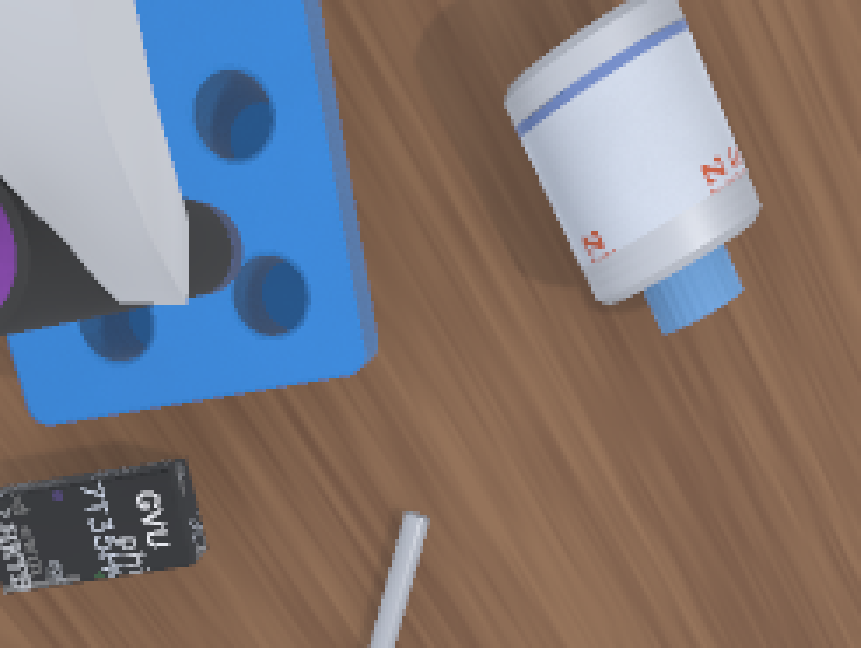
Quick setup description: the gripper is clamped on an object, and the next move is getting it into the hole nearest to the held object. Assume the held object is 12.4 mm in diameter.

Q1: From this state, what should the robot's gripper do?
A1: Move the object 6.6 mm toward the bottom of the picture. Then guide it straight in.
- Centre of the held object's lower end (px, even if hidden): x=202, y=248
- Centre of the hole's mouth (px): x=269, y=295
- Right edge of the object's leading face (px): x=237, y=248
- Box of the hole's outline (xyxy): [232, 254, 306, 335]
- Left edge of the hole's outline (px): x=232, y=295
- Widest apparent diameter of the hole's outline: 82 px
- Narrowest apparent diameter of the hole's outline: 73 px
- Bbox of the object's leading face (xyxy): [167, 209, 237, 286]
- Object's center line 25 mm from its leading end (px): x=169, y=248
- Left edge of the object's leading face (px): x=167, y=248
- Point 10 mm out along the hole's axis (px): x=261, y=295
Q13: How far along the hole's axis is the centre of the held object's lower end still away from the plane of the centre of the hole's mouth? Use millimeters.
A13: Unclear from nearly end-on: about 61 to 88 mm. A side view would help.
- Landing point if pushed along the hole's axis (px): x=267, y=260
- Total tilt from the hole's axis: 2°
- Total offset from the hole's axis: 6.6 mm
